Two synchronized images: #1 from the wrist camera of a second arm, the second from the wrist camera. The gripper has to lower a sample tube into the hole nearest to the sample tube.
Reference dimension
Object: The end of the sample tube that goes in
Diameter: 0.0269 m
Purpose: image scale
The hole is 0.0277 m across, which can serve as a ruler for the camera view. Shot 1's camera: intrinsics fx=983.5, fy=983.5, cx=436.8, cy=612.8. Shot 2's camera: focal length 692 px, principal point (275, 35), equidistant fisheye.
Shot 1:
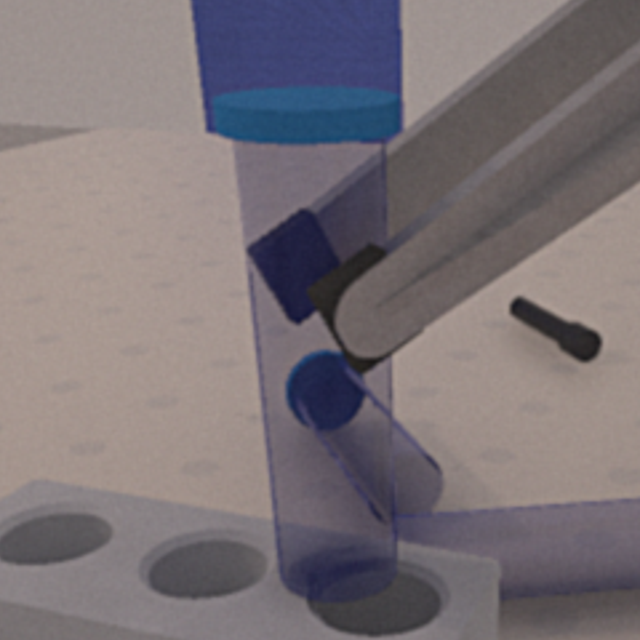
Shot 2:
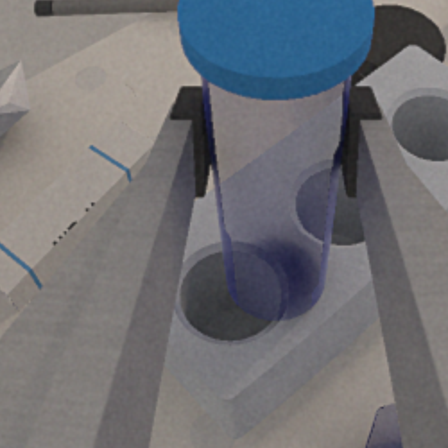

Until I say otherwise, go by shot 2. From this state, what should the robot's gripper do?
Shift the sample tube 13 mm to the left and 3 mm toward the viewer. Then slide it straight in.
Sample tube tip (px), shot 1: (339, 573)
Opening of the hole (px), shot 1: (378, 595)
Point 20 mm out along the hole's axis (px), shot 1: (375, 515)
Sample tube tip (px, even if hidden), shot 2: (275, 277)
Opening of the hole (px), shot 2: (230, 291)
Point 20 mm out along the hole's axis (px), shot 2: (225, 256)
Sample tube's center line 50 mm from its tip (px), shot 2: (275, 173)
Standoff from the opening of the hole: 0 mm
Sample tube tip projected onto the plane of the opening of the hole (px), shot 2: (275, 278)
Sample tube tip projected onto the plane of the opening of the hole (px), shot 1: (339, 574)
